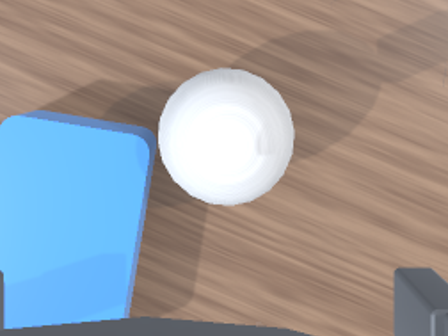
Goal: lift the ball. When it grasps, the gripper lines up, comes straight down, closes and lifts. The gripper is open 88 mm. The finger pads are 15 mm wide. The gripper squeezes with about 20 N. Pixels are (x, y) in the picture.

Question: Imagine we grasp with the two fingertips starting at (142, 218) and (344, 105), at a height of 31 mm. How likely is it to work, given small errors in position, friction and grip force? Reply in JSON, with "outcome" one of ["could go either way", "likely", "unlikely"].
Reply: {"outcome": "likely"}
